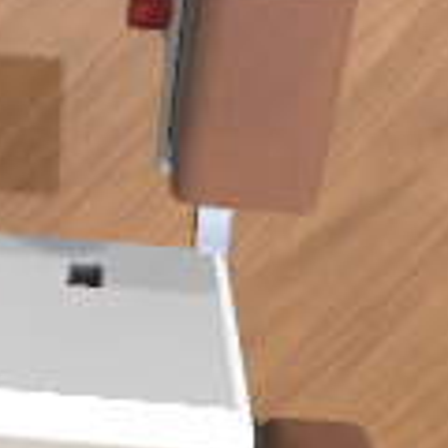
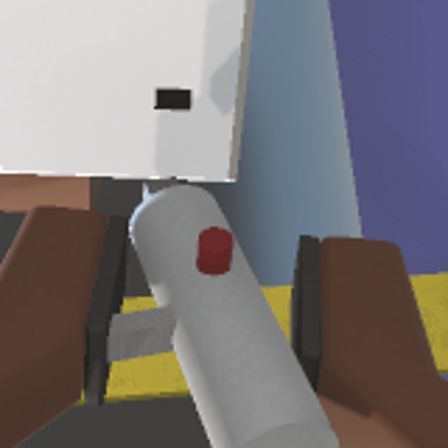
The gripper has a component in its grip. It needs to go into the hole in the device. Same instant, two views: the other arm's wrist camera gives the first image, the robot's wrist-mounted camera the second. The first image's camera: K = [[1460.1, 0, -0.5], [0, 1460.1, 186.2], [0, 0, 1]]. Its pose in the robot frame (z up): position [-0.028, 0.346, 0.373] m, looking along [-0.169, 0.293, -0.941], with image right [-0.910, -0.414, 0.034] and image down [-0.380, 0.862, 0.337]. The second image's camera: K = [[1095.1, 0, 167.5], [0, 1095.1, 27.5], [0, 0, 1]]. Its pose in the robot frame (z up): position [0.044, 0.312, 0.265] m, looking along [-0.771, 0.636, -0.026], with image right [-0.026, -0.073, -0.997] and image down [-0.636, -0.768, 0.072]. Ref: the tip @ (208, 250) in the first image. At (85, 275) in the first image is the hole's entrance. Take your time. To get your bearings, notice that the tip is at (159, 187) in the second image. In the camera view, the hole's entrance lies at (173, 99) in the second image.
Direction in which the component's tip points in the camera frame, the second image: [-0.28, -0.48, 0.83]
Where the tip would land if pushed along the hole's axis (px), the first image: (203, 291)
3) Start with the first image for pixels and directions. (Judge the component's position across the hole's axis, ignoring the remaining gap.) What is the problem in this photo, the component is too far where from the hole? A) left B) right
B
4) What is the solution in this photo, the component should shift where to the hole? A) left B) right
A
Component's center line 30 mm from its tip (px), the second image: (246, 381)
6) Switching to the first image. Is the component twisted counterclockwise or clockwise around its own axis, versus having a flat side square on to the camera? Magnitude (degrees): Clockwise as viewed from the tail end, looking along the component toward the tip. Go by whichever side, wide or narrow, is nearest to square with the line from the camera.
Unclear from this view: somewhere between 1 degree clockwise and 36 degrees counterclockwise. A closer look or another angle would help.
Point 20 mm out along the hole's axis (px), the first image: (106, 44)
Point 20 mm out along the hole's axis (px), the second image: (176, 209)
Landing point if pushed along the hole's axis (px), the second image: (159, 167)
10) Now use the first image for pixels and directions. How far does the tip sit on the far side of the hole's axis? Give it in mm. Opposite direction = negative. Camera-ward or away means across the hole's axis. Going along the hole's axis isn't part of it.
-0.5
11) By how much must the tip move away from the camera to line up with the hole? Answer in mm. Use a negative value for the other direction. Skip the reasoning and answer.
0.5
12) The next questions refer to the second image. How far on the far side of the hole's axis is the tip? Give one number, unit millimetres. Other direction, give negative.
9.6
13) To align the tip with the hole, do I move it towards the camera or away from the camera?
Towards
